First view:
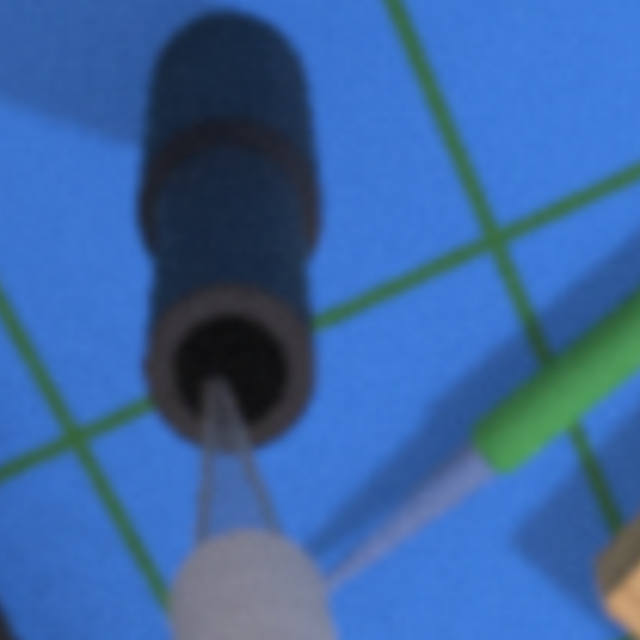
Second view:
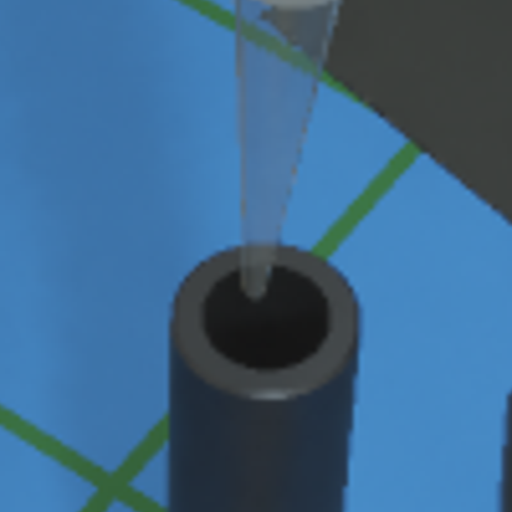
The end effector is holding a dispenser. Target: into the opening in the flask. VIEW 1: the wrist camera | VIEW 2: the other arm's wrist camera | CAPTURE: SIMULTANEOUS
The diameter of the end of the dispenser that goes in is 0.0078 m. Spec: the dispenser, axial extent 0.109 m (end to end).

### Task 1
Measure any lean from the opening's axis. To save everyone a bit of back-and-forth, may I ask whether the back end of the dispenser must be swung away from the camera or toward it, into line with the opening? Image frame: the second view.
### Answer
Away
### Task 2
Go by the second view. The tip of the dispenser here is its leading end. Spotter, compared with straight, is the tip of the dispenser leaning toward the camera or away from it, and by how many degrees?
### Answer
Away from the camera, 3°
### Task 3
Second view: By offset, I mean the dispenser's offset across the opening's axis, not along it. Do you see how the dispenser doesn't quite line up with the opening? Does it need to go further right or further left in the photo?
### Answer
It needs to go further right.
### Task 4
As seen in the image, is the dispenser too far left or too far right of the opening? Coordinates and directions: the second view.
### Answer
Too far left
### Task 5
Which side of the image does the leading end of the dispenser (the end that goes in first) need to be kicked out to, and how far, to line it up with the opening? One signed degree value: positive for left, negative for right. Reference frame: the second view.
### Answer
-2°
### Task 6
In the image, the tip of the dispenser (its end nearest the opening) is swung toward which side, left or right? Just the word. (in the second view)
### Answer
left
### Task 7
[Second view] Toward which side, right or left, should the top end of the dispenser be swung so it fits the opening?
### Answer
left
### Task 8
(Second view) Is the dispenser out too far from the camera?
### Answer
Yes
